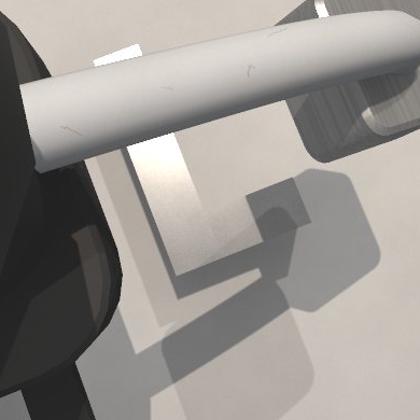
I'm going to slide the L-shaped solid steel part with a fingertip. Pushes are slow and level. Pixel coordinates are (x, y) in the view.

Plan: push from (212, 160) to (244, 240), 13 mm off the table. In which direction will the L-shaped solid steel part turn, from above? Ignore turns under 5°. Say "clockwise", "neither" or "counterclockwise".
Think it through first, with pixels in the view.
In the view, it goes mostly down.
The center of mass is at (185, 178).
The push's line passes right of the center of mass.
Pushing down, right of the center of mass, turns it clockwise.
Answer: clockwise
